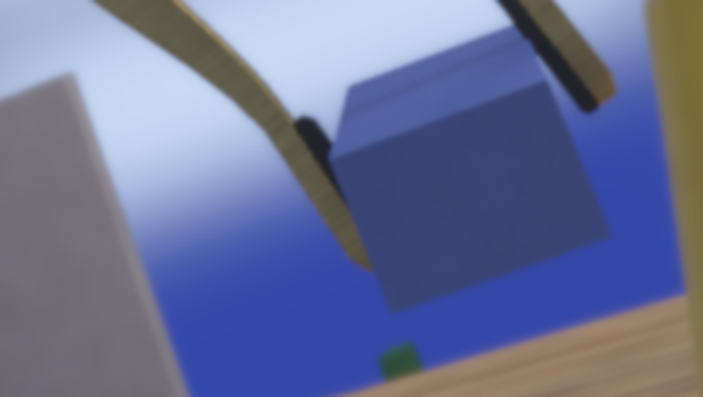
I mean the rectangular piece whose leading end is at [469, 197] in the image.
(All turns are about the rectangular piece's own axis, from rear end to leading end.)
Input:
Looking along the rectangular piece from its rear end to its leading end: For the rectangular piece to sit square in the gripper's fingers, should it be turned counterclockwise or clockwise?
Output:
clockwise
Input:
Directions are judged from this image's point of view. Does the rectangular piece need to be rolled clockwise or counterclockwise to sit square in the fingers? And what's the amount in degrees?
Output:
16° counterclockwise
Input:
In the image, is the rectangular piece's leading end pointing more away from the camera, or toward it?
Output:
toward
